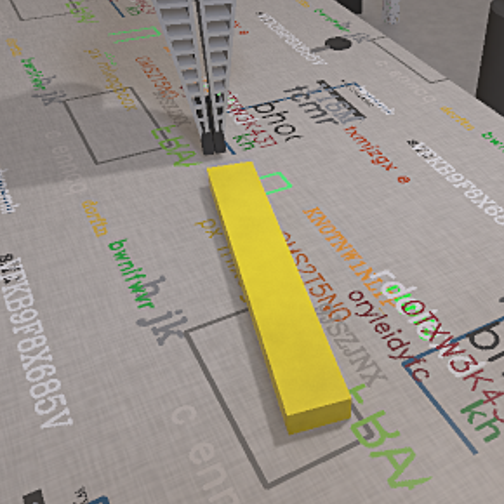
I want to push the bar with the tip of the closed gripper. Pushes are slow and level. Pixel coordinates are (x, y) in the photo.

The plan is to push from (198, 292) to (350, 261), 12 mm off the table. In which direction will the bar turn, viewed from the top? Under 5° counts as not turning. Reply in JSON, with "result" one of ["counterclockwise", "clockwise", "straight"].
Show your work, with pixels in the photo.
In the photo, it goes mostly right.
The center of mass is at (266, 272). Projected to the push's height, it's at (266, 267).
The push's line passes below the center of mass.
Pushing right, below the center of mass, turns it counterclockwise.
Answer: {"result": "counterclockwise"}
